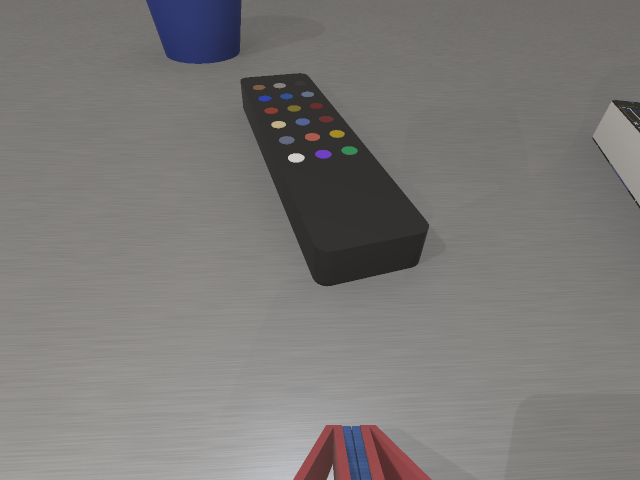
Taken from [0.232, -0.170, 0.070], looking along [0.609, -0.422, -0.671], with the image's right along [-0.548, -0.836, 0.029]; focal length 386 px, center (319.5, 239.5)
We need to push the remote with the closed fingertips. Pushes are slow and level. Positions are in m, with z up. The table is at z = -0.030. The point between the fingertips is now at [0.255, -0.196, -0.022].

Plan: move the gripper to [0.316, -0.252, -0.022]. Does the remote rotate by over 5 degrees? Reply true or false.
true

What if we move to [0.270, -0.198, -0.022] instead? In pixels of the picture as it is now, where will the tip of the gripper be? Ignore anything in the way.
[320, 384]
